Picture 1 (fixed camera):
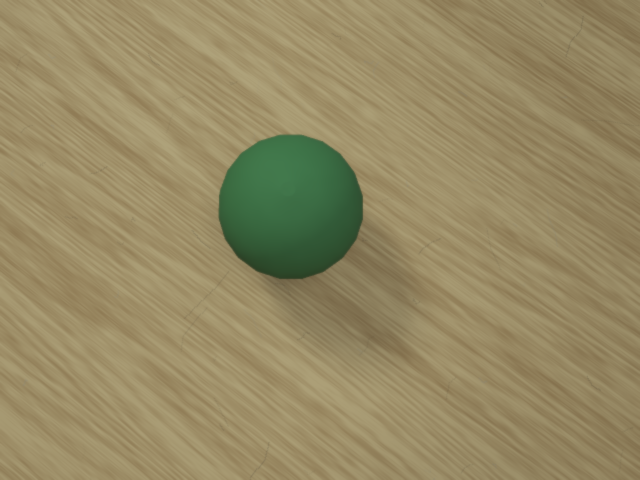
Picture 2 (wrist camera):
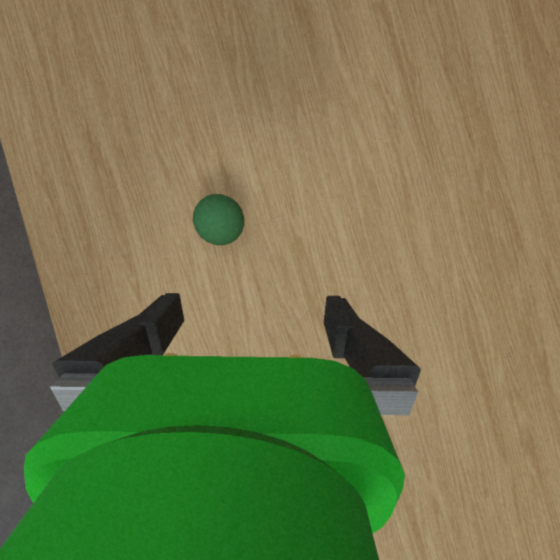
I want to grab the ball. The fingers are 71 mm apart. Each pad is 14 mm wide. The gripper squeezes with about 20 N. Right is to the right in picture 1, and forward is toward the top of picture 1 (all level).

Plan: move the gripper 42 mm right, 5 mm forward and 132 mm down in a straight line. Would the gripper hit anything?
No.
